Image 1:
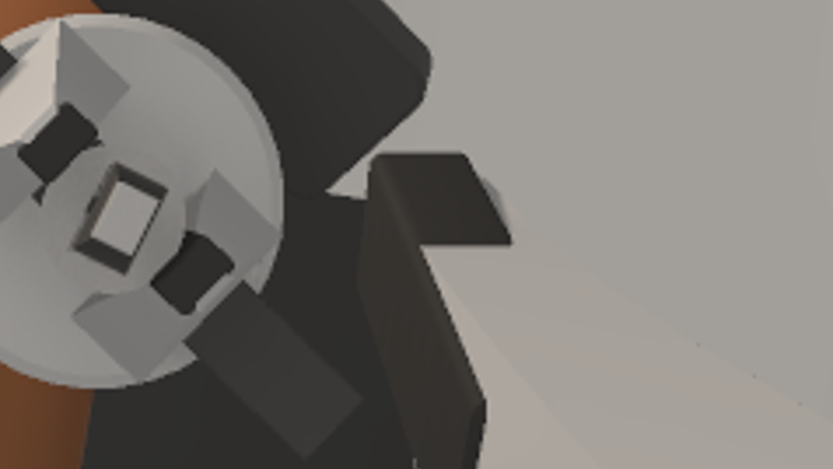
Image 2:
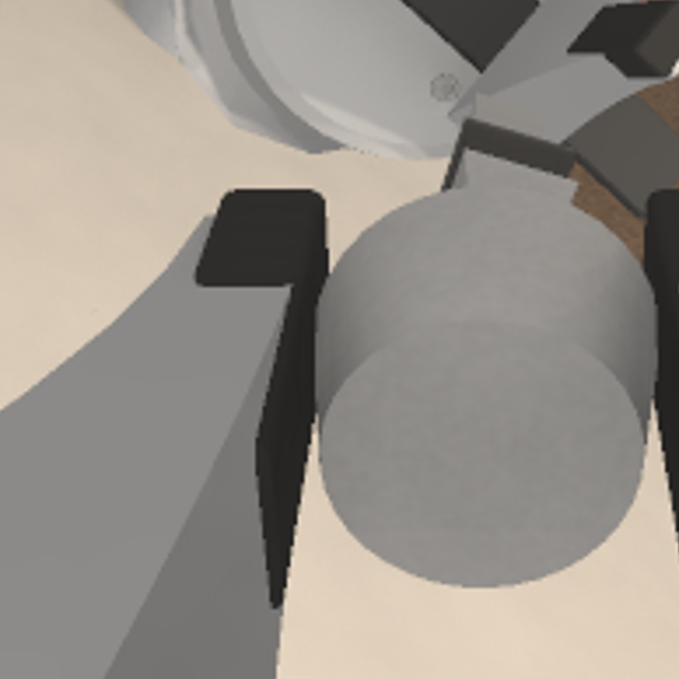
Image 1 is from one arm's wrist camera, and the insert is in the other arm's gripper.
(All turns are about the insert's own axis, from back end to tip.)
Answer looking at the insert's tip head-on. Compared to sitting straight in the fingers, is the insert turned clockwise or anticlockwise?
anticlockwise
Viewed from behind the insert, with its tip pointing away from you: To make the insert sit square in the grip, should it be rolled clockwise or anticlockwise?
anticlockwise
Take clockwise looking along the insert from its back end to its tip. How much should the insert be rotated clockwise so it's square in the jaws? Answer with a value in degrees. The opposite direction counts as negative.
-17
